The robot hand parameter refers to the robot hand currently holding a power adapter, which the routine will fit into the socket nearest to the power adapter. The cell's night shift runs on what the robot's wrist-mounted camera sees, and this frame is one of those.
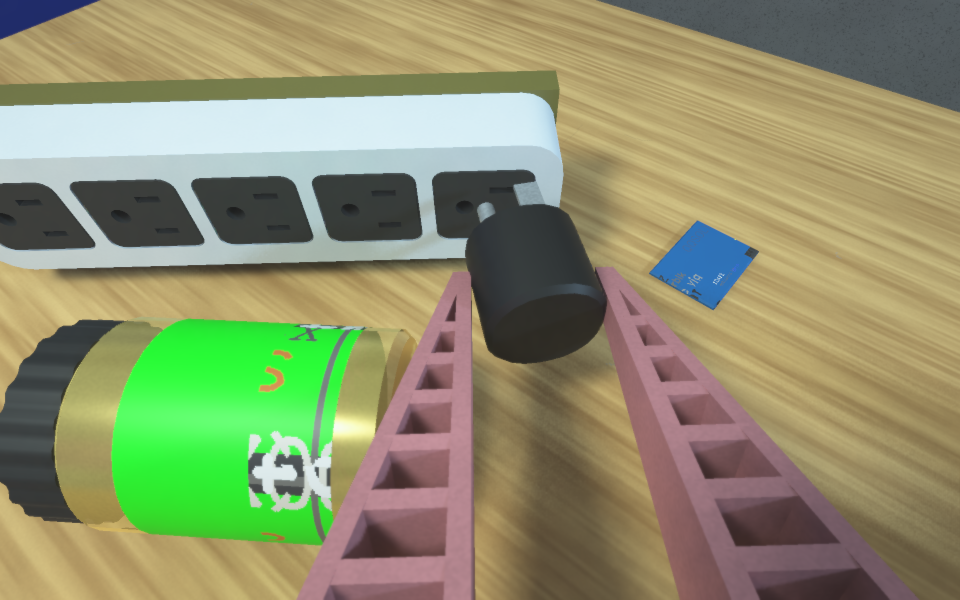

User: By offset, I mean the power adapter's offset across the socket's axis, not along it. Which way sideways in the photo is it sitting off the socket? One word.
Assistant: right
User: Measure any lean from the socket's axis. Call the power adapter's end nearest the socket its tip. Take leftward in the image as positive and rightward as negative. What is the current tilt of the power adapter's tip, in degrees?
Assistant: 10°
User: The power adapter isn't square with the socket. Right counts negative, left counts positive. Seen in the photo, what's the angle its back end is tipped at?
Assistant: -10°
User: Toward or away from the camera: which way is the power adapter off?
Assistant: Toward the camera
